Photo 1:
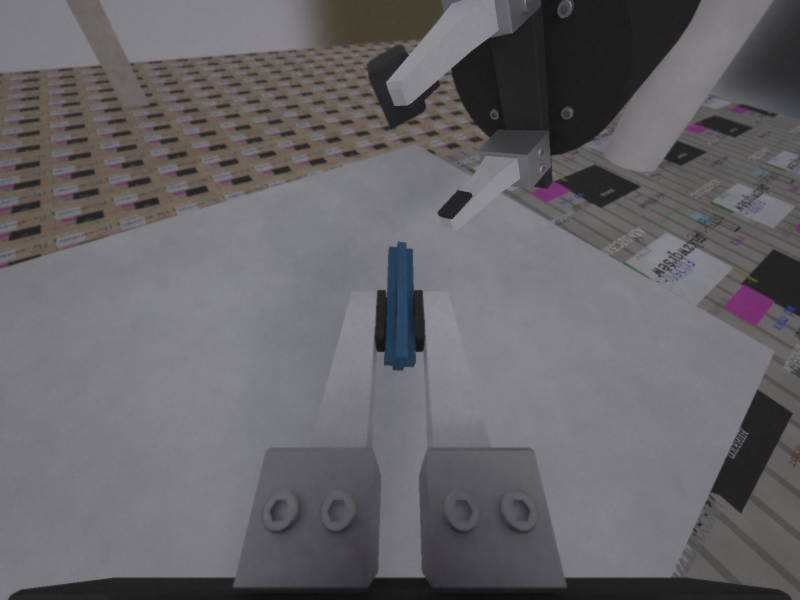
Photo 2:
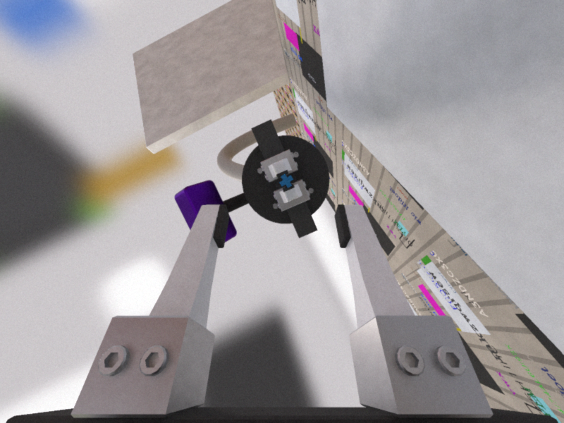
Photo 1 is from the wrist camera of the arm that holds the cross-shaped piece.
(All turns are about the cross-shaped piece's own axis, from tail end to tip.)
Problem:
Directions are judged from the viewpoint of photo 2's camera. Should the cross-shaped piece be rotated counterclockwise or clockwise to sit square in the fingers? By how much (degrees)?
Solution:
8 deg clockwise
